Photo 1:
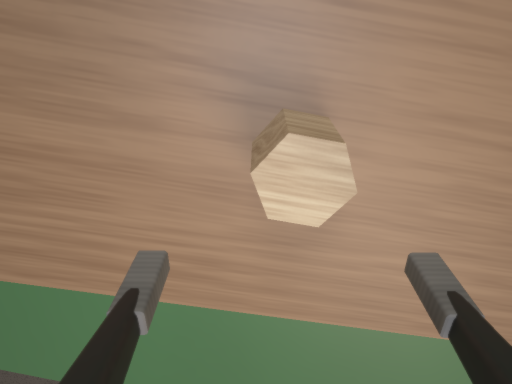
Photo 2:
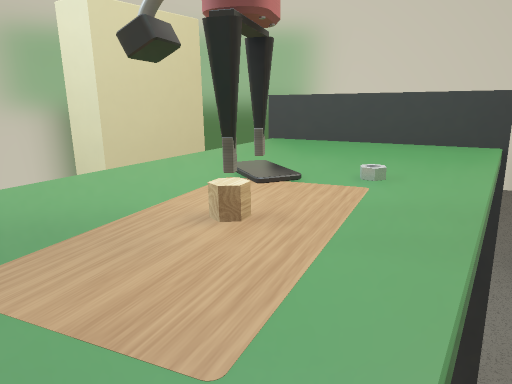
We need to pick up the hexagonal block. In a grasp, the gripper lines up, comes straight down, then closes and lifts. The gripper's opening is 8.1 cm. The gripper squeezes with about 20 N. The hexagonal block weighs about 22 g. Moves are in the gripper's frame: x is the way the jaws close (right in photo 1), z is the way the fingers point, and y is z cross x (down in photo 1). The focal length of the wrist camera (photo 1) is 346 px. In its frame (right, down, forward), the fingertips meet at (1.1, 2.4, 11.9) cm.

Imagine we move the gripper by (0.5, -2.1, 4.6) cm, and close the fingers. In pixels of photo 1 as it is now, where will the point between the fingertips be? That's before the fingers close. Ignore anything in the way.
(292, 154)

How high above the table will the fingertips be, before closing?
0.9 cm

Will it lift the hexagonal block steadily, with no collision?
Yes.

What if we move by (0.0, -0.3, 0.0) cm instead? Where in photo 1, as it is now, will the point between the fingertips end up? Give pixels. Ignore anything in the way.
(287, 253)

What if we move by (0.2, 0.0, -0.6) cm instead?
(294, 273)

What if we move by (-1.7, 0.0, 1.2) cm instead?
(239, 240)

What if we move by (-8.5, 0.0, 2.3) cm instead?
(73, 222)

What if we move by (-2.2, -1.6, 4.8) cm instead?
(231, 163)

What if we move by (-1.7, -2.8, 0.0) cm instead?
(235, 189)

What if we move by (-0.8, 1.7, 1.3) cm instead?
(262, 274)
